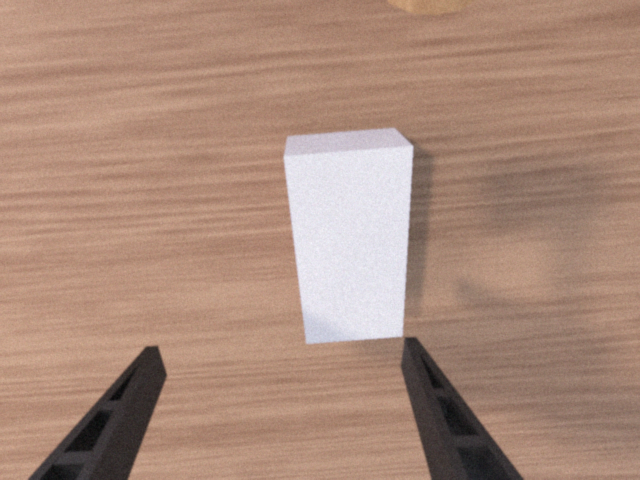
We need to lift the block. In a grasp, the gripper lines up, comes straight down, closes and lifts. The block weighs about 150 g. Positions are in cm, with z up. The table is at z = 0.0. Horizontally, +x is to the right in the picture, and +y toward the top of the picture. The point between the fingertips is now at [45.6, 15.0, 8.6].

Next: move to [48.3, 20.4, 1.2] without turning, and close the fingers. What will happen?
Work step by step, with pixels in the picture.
Open fingertips: [257, 135] and [436, 132]
Their height above the table: 1.2 cm
Way in: clear.
The fingers overlap it by 2.0 cm from their tips.
Width at the pads: 4.9 cm
Once gripped, the pads press on it head-on.
Weight: about 150 g
Center of mass: [348, 241], 4.9 cm horizontally from the middle of where it's gripped
The pads can hold that.
Answer: It's held firmly, and lifts cleanly.
